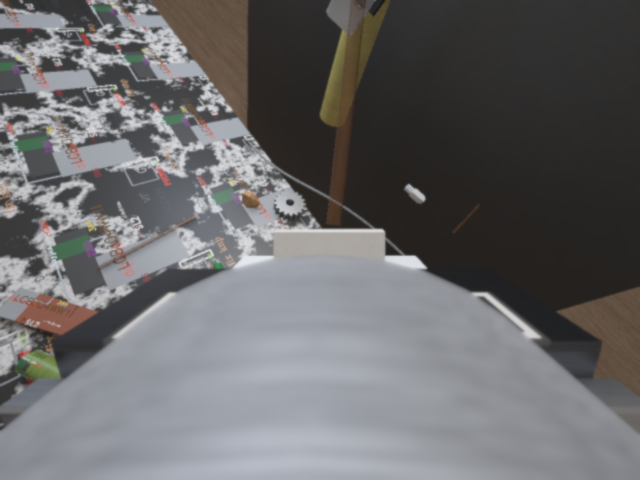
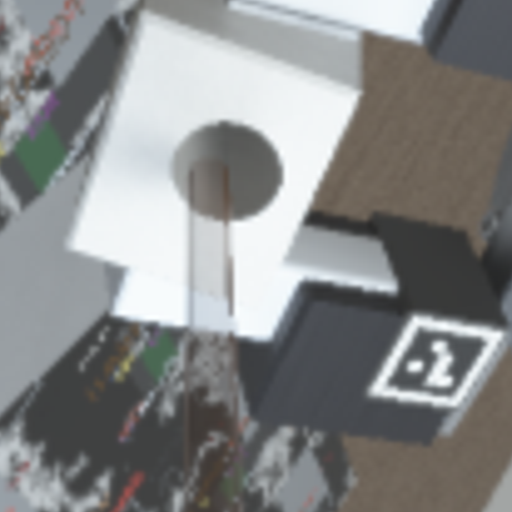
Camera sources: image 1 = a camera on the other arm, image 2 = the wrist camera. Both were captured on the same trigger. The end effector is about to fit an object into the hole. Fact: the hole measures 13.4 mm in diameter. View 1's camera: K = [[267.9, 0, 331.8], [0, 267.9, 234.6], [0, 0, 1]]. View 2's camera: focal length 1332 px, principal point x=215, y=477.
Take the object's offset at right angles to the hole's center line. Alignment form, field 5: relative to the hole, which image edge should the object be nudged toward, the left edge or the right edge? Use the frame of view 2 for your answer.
Right edge

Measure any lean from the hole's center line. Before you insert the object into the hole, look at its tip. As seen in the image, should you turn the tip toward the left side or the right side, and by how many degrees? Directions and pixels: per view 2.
The right side, 4 degrees

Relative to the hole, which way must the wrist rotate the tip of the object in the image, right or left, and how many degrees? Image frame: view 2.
Right, 4 degrees

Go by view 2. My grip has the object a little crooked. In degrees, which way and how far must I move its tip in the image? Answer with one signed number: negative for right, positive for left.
-4°

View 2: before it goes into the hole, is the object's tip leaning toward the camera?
no

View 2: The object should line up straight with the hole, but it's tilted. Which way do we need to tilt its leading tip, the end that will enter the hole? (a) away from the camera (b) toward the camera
b

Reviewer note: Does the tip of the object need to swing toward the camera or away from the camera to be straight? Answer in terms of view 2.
The tip needs to swing 6° toward the camera.
